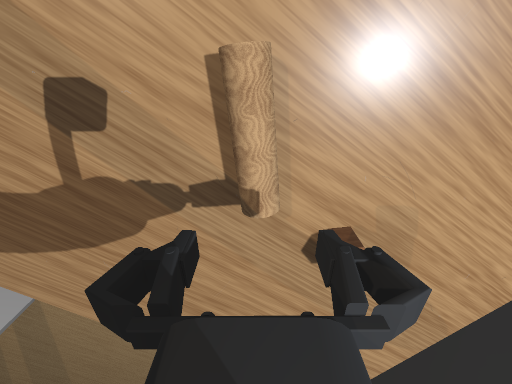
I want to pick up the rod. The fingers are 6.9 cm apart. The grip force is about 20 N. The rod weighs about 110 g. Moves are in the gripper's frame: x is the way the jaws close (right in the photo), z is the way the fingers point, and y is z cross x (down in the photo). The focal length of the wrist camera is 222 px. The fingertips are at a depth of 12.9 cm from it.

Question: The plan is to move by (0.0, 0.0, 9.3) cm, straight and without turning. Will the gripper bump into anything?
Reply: No.
